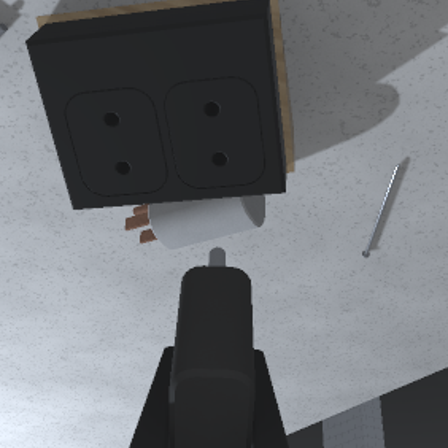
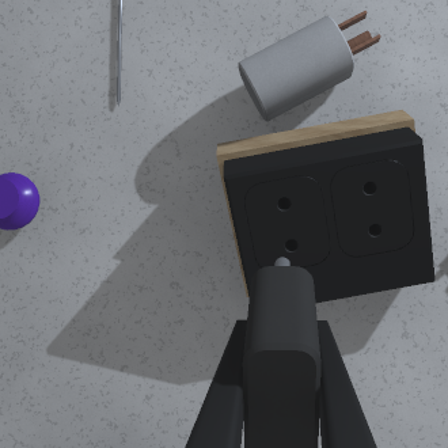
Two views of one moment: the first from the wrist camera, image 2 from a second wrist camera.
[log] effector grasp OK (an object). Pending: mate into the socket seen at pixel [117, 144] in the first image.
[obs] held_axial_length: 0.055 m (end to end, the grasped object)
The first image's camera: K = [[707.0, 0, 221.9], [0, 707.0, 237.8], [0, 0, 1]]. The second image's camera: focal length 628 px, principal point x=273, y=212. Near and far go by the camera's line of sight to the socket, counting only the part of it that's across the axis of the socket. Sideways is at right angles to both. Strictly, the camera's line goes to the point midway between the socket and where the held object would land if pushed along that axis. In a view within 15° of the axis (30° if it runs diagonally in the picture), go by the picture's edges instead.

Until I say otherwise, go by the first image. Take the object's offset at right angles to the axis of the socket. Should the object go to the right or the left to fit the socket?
It should go to the left.
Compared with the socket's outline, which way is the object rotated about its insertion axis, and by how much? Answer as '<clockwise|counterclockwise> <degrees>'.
clockwise 10
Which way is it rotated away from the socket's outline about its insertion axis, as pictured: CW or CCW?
CW
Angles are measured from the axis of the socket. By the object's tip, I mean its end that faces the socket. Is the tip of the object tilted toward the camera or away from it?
away
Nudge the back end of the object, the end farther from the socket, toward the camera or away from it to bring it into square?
Away from it
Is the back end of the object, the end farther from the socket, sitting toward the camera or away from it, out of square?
Toward the camera
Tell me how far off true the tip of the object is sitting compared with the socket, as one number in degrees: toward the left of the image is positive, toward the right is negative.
4°
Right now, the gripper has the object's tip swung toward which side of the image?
Left
